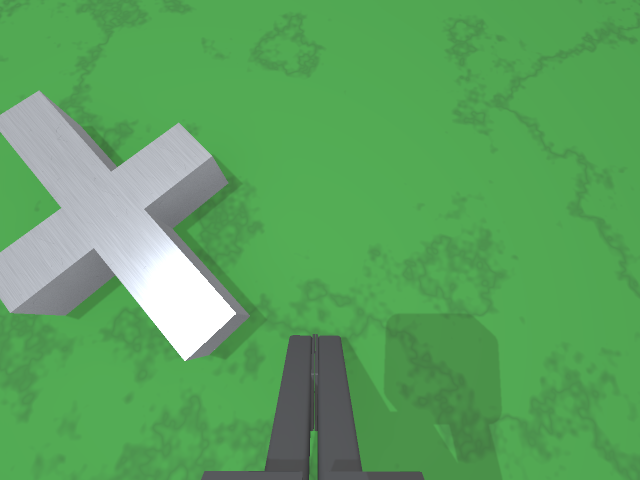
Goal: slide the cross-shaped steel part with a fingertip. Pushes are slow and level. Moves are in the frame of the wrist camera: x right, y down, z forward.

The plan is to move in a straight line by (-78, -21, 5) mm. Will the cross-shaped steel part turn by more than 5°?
Yes
